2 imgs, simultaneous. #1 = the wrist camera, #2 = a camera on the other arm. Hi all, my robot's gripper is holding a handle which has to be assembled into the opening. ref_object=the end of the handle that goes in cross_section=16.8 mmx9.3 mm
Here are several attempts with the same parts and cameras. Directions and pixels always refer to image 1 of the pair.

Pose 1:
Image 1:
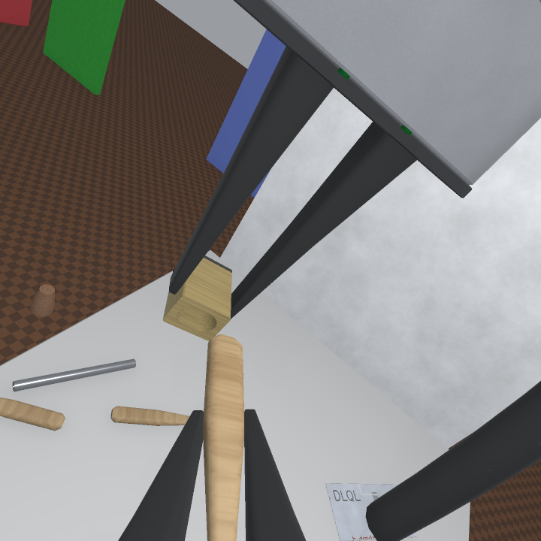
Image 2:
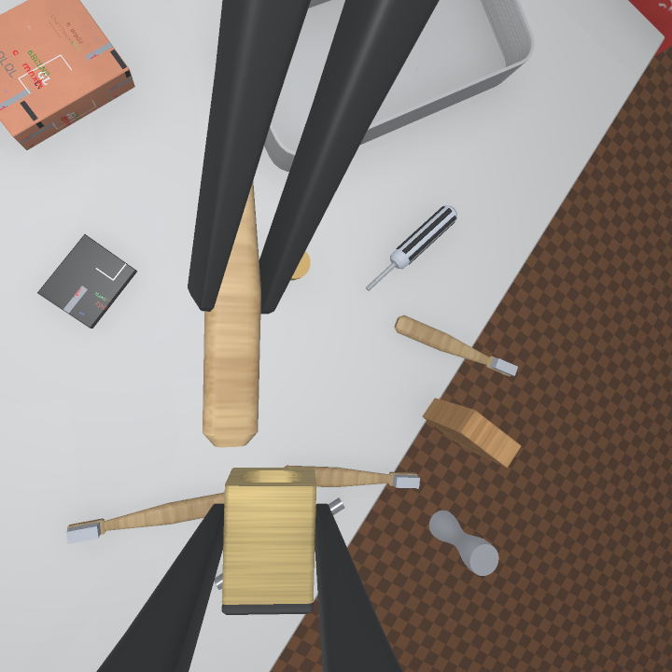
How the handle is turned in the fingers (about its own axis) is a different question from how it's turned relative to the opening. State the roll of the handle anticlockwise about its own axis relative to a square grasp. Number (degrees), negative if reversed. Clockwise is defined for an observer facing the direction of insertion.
-23
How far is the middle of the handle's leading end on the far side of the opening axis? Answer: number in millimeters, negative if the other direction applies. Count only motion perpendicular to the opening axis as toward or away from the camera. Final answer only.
0.1
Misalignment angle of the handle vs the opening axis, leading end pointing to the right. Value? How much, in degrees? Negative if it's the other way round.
-1
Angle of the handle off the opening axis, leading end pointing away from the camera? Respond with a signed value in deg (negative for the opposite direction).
2
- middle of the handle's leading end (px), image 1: x=225, y=339
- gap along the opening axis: 11.7 mm

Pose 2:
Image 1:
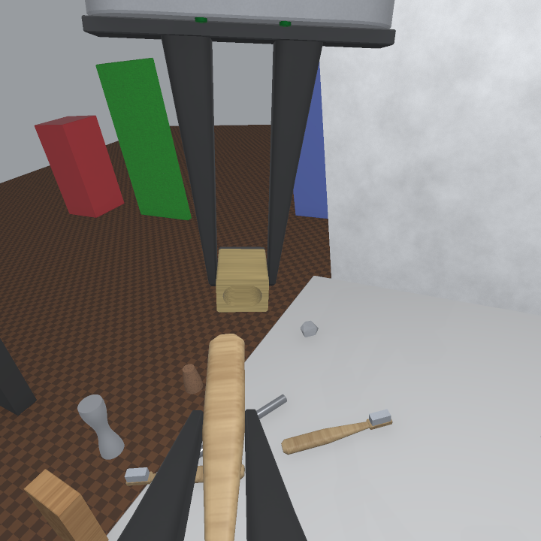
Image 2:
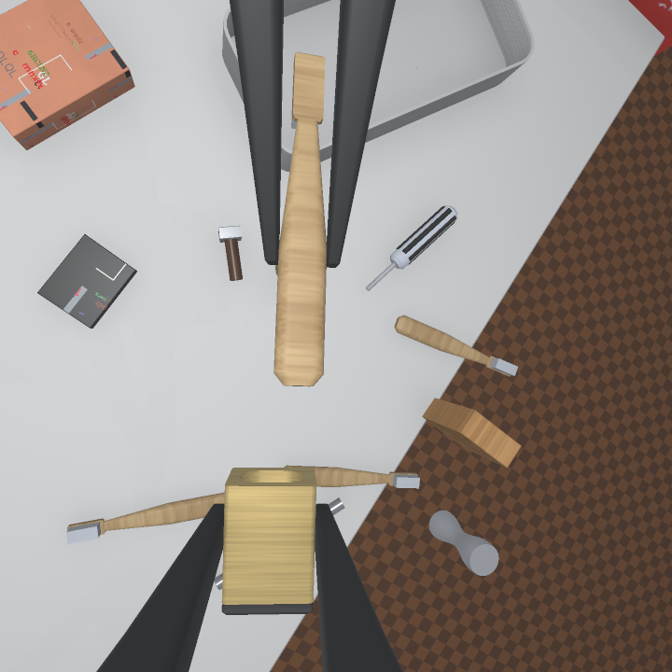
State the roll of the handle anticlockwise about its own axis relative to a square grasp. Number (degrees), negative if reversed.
8
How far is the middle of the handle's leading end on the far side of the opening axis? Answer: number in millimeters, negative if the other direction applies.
4.9
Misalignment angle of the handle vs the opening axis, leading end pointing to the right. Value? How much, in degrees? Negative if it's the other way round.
0
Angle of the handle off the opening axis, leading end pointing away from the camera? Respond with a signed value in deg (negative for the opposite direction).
-9
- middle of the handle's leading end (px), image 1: x=227, y=338
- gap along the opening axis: 28.8 mm

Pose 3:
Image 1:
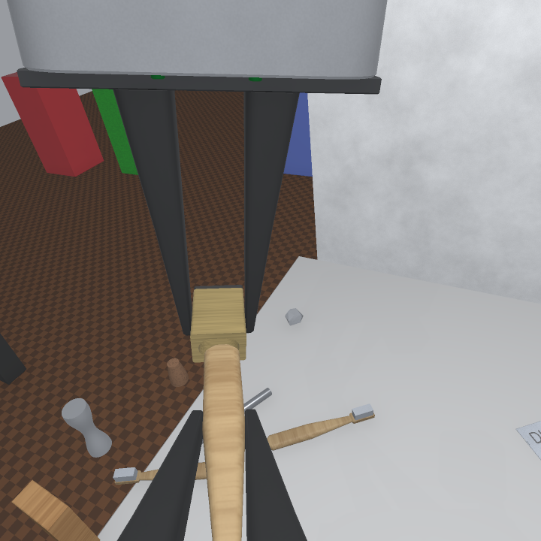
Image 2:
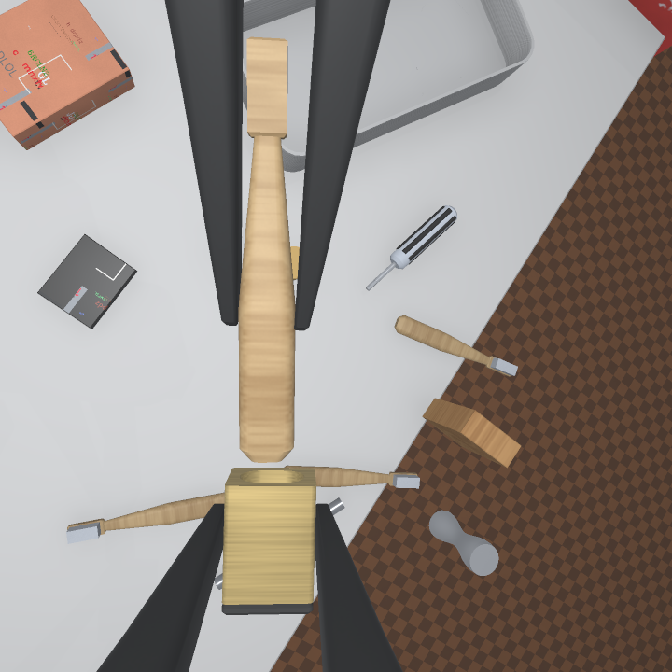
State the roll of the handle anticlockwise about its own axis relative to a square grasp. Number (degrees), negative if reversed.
0
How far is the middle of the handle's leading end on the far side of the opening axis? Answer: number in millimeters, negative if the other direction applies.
-7.0
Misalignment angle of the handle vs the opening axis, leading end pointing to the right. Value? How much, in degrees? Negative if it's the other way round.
-1
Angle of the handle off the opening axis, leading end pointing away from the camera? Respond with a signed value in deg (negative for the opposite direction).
7
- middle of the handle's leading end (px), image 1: x=221, y=349
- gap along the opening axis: 7.3 mm

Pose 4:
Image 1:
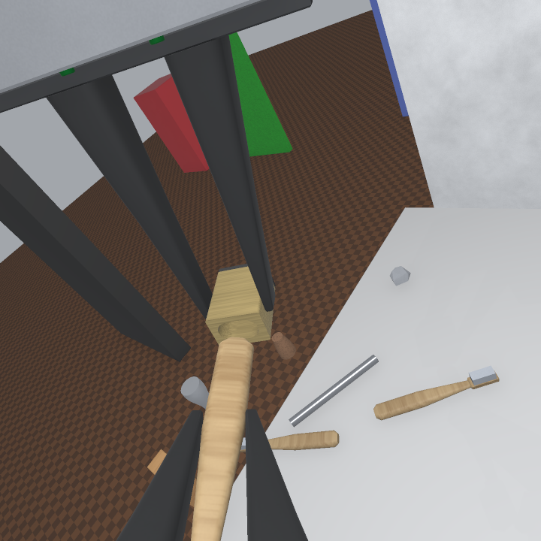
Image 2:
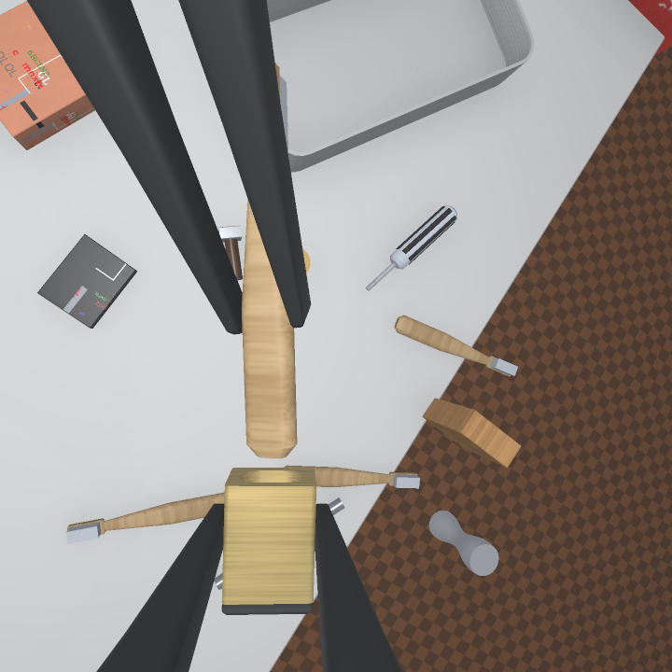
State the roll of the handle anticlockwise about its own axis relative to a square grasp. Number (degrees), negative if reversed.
0
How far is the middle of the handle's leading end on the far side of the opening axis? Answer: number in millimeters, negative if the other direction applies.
0.3
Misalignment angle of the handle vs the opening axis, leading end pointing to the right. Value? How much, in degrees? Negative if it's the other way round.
-1
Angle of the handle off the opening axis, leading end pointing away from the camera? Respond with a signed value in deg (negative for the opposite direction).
6
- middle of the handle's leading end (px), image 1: x=237, y=341
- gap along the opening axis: 6.7 mm
